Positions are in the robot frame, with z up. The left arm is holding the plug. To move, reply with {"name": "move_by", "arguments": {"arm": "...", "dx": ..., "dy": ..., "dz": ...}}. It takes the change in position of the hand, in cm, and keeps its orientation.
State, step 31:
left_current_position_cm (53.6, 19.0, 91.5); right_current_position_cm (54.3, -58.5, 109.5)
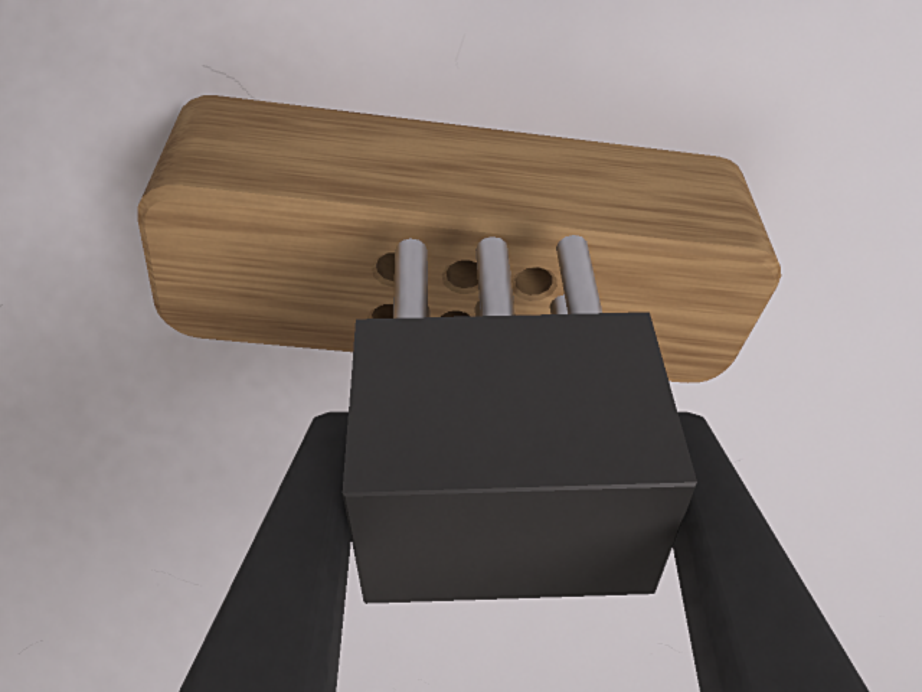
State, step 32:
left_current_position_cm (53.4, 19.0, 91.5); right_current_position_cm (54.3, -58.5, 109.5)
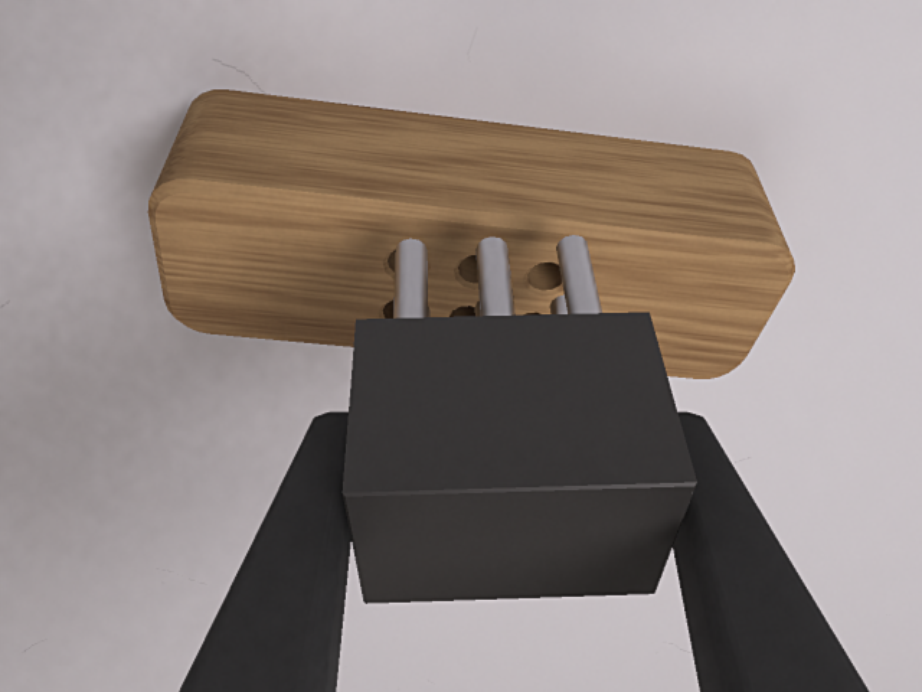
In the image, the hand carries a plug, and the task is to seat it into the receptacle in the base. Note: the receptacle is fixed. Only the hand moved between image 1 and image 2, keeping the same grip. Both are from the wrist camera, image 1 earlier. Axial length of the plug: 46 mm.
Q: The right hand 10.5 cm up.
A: {"name": "move_by", "arguments": {"arm": "right", "dx": 0.0, "dy": 0.0, "dz": 10.5}}
